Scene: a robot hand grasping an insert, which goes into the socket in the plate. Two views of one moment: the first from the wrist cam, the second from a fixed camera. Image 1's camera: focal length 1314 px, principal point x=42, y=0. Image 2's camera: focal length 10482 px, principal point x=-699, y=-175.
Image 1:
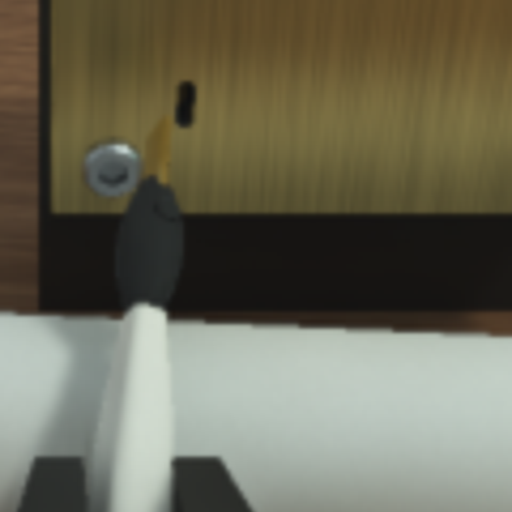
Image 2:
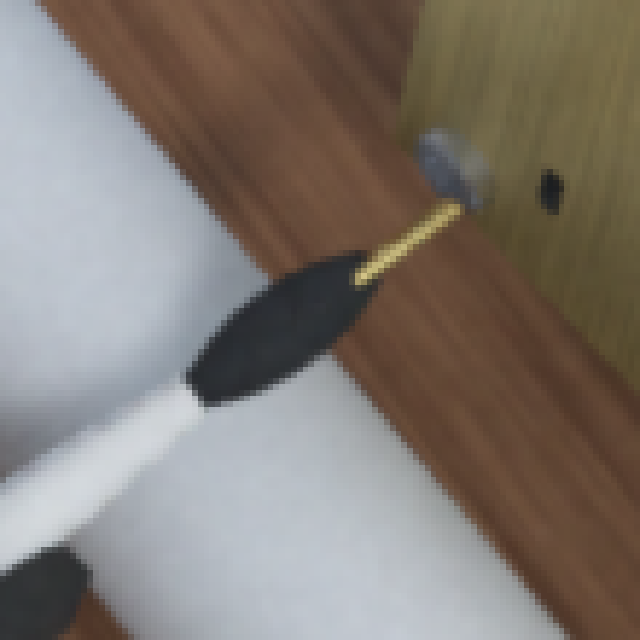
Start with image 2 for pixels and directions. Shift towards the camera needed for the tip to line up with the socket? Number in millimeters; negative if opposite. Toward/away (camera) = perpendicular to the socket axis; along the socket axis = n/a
0.5
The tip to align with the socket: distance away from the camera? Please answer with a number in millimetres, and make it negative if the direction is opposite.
-0.5
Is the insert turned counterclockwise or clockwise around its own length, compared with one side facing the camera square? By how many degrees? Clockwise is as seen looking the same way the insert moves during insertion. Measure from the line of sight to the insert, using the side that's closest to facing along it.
Hard to tell from this view: somewhere between 23 deg clockwise and 16 deg counterclockwise. A closer look or another angle would help.
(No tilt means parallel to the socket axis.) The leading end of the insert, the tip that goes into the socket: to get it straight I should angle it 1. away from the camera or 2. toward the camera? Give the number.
1
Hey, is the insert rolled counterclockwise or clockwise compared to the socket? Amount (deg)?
Clockwise, 24 deg
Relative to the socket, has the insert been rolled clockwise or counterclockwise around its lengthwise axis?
Clockwise
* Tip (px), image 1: x=159, y=128
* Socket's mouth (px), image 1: x=185, y=104
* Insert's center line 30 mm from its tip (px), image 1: x=132, y=452
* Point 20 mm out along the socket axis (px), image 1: x=211, y=232
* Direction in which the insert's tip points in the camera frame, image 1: [0.13, -0.69, 0.71]
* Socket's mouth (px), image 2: x=550, y=191
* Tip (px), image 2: x=457, y=203
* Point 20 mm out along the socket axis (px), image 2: x=296, y=386
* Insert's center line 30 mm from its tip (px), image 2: x=41, y=504
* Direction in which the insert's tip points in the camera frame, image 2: [0.81, -0.59, -0.04]
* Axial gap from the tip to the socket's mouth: 4.9 mm
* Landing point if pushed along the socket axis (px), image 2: x=519, y=155
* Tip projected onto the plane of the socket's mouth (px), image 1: x=154, y=101
